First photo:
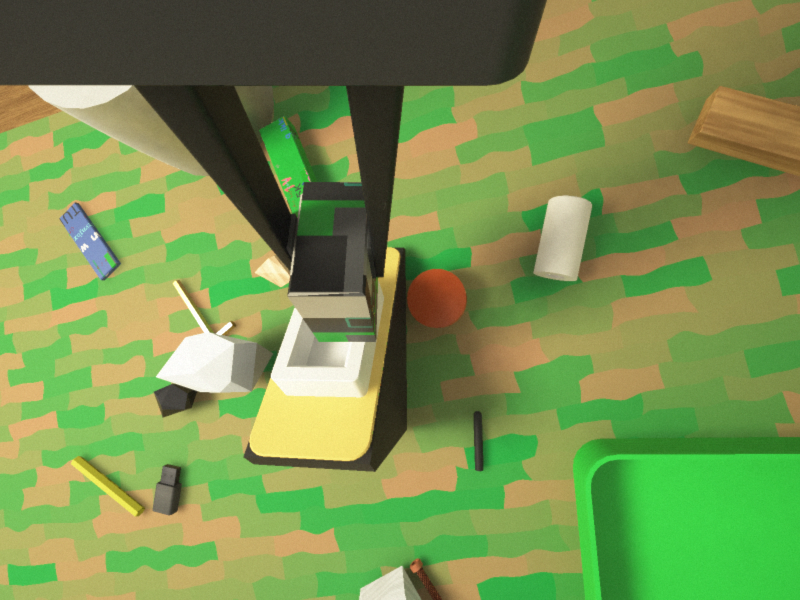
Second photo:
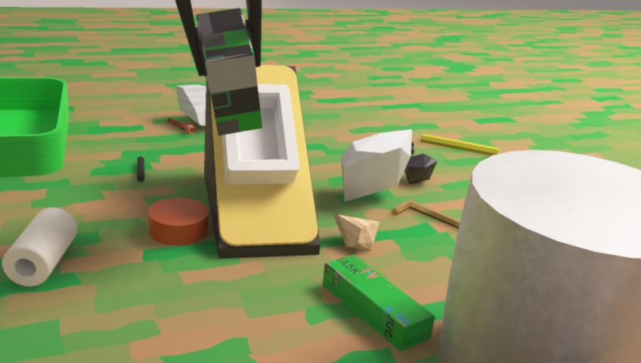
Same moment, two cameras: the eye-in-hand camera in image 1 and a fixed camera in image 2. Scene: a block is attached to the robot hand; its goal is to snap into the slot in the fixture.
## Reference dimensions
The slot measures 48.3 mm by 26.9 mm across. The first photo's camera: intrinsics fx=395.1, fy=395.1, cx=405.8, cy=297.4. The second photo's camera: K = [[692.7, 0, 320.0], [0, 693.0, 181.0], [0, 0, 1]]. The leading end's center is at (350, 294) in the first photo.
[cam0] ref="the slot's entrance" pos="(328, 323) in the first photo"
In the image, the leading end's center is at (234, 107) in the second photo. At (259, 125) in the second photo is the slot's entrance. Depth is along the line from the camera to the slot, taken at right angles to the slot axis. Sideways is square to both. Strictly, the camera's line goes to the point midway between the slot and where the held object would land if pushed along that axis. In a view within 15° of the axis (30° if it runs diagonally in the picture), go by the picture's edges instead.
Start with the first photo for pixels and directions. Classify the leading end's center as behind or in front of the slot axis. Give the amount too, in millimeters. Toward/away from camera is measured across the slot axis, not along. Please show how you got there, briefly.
The first photo: leading end at (350, 294), slot at (328, 323)
The second photo: leading end at (234, 107), slot at (259, 125)
Let g be the gap along the axis, d the offset away from the first photo's camera, and s the offset to the right in the first photo
s ≈ 16.1 mm
In the first photo it looks 7.1 mm out along the axis: 0.66 g + 0.75 d - 0.04 s = 7.1
In the second photo it looks 7.0 mm out along the axis: 0.57 g - 0.56 d - 0.6 s = 7.0
Solving: g = 21.1 mm, d = -8.3 mm
Answer: In front, 8.3 mm
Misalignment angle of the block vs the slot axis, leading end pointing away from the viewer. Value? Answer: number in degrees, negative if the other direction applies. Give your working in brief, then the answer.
Leading end at (350, 294)
50 mm back along its center line: (332, 238)
If it were straight, that would be at (315, 210)
The difference has a component of 26.5 px toward the viewer
At about 1.63 px/mm, that's 26.5 / 1.63 = 16.3 mm
Its tail end leans asin(16.3 / 50) = 19° that way, so its leading end points away from the viewer
Answer: 19
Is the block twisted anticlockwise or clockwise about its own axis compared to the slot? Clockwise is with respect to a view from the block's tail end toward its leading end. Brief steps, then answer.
Across its leading end, its midline runs from (325, 294) to (375, 294)
Matched to the slot, that would run from (325, 292) to (375, 296)
So it's rolled about 4° anticlockwise
Answer: Anticlockwise
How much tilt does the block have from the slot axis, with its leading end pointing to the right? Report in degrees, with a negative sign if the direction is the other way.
-1
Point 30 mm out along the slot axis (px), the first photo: (308, 285)
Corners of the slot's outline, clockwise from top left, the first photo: (315, 289), (360, 287), (343, 363), (291, 363)
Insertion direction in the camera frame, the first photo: [0.16, 0.63, 0.76]
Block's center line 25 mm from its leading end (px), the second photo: (229, 74)
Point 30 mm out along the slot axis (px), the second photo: (266, 97)
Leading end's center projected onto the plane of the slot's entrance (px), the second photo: (231, 127)
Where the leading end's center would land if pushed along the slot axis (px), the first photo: (361, 320)
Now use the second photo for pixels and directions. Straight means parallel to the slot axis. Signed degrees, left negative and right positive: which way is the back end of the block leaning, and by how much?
-14°
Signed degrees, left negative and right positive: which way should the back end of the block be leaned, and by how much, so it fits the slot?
+14°
